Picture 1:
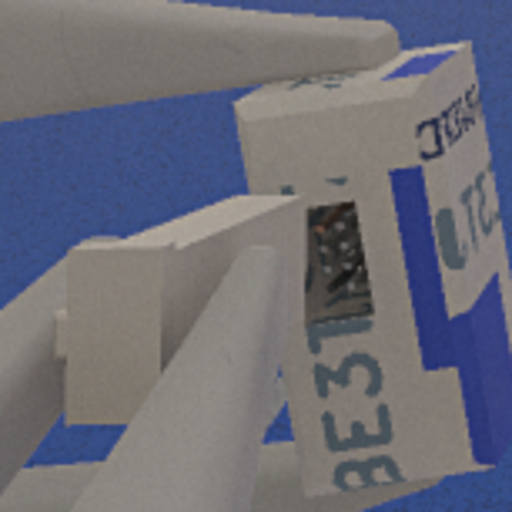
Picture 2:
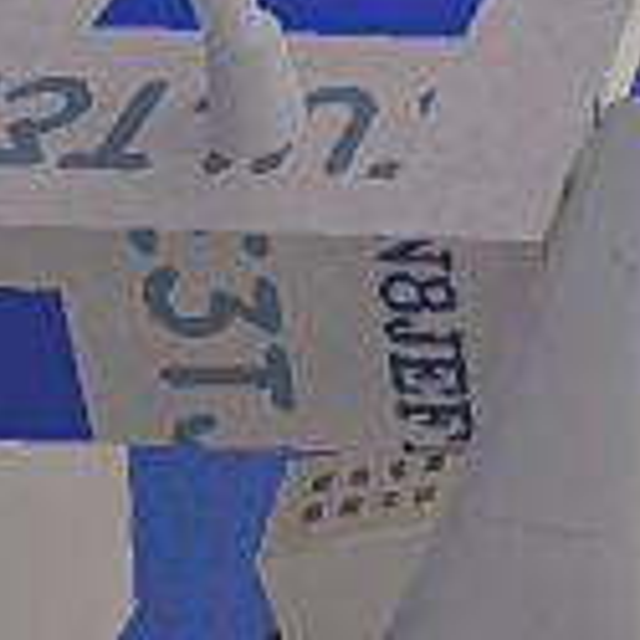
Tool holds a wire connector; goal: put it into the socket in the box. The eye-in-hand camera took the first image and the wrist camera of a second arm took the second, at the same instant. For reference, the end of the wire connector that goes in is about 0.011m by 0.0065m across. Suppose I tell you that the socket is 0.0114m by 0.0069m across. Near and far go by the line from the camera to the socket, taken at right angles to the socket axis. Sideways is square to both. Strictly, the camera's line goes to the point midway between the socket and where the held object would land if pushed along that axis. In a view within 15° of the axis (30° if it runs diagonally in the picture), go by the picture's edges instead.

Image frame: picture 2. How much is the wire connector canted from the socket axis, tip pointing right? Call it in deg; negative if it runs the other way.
-7

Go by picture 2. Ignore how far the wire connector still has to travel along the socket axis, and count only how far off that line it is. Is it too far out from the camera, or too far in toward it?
Too far in toward the camera, 3.4 mm.

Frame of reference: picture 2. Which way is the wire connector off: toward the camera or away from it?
Toward the camera, 3.4 mm.

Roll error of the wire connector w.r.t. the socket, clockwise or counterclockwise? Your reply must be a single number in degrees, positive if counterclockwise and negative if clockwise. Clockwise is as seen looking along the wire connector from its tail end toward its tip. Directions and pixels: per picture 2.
-7

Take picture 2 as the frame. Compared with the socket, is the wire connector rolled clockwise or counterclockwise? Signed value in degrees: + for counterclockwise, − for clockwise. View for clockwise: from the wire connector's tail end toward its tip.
-7

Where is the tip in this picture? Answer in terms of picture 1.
(271, 256)

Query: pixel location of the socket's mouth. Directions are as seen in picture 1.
(329, 263)

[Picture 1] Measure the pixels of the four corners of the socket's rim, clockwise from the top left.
(283, 211), (354, 200), (375, 315), (304, 326)

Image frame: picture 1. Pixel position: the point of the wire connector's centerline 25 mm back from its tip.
(115, 334)

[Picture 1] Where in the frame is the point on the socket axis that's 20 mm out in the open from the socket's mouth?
(237, 355)

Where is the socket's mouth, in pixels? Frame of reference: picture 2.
(297, 358)

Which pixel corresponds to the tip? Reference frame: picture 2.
(373, 488)

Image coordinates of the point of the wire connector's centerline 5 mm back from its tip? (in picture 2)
(395, 553)

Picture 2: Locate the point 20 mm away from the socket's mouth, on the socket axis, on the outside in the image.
(340, 615)

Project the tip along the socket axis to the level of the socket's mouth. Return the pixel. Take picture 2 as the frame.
(357, 386)

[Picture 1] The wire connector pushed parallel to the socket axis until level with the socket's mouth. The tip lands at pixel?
(304, 227)

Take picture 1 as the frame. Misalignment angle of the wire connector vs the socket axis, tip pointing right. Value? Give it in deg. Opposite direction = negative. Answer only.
2

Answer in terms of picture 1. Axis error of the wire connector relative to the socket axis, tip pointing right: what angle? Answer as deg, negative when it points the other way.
2
